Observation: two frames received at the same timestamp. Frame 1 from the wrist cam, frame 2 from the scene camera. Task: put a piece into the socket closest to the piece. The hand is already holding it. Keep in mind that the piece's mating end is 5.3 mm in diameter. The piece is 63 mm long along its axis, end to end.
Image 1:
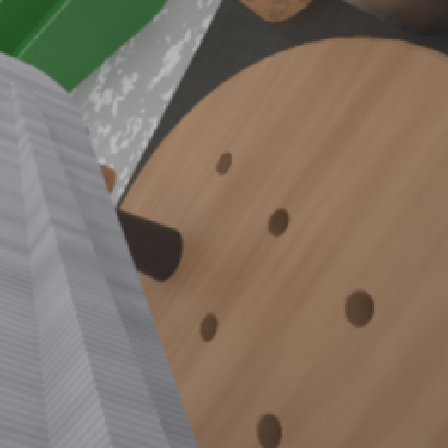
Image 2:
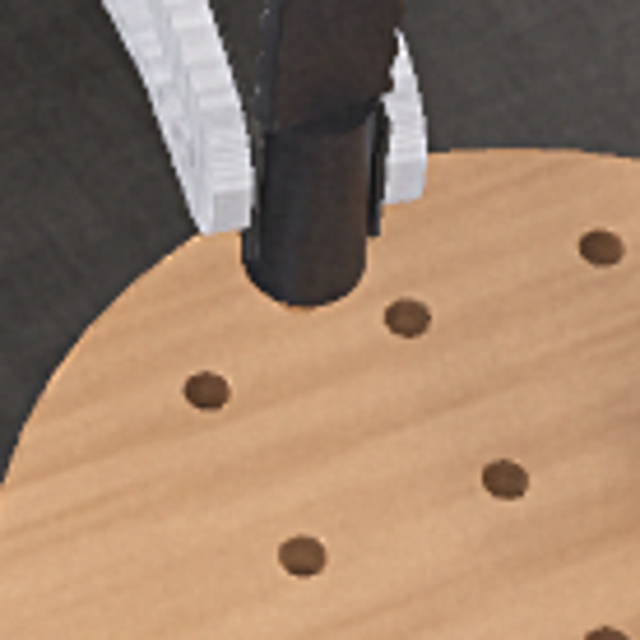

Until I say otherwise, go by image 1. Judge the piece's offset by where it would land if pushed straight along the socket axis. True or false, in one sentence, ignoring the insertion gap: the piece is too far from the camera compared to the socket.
False, it is not too far from the camera.
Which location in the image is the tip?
[107, 185]
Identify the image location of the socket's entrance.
[358, 308]
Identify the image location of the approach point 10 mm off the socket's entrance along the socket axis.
[309, 287]
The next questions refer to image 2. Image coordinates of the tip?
[299, 296]
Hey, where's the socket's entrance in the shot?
[303, 555]
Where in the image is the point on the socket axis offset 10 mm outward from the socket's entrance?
[309, 510]
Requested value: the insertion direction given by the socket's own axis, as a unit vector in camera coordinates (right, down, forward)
[-0.08, 0.48, 0.87]
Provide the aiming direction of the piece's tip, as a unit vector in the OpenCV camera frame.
[-0.08, 0.48, 0.87]
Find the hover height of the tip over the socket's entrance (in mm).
51.7 mm
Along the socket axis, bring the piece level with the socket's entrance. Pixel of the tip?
[268, 547]
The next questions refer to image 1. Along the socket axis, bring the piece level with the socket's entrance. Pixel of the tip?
[380, 303]
